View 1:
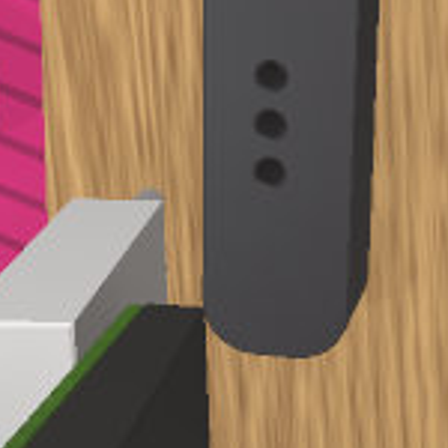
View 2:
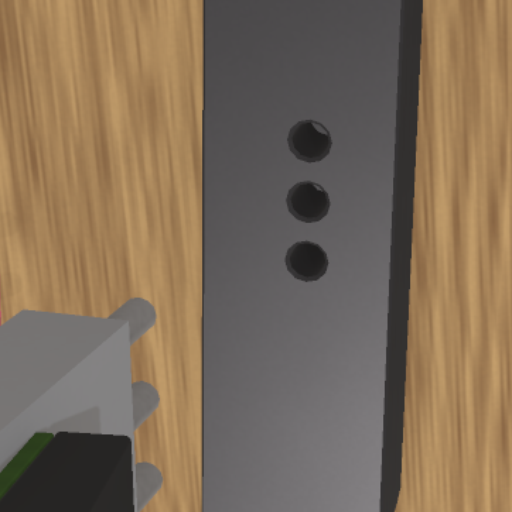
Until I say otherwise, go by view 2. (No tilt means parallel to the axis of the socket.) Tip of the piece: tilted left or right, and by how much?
Right by 6°
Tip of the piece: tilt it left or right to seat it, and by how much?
Left by 6°
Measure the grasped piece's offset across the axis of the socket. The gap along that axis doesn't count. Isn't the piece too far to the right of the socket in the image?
No
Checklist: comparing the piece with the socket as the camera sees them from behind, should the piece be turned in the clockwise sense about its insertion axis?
Yes
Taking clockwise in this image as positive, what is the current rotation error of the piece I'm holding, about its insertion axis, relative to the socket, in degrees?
-2°
